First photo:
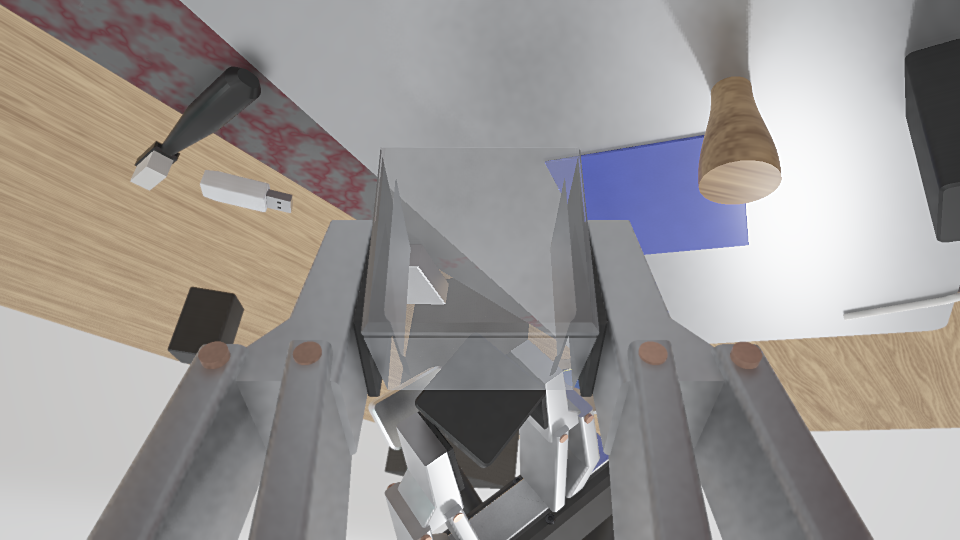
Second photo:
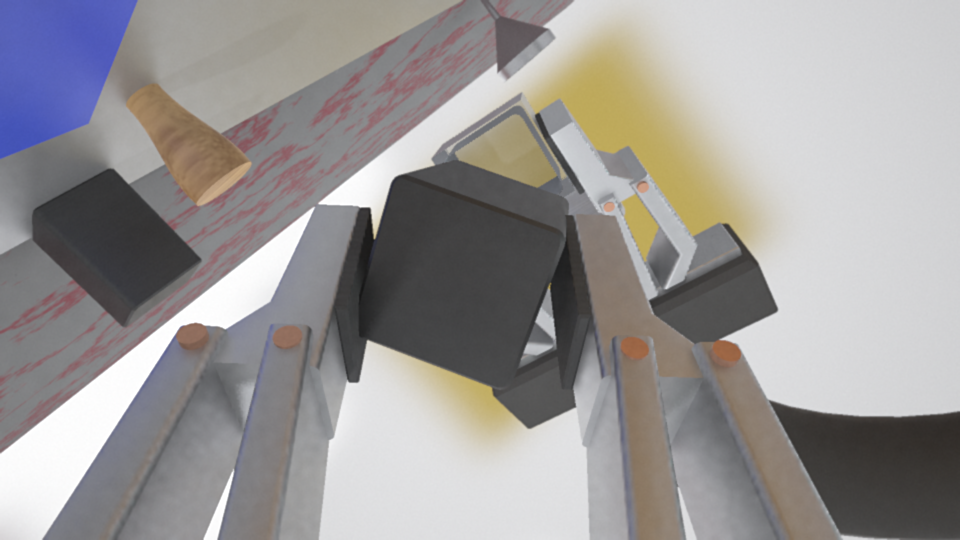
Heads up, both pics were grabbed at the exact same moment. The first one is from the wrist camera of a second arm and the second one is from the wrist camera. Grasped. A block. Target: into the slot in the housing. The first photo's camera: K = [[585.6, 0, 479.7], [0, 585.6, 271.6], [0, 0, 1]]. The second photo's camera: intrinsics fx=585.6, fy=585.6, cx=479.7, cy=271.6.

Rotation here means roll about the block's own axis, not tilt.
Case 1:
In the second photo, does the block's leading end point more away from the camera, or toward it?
Away
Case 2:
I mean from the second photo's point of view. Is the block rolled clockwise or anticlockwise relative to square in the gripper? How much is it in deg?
16° clockwise
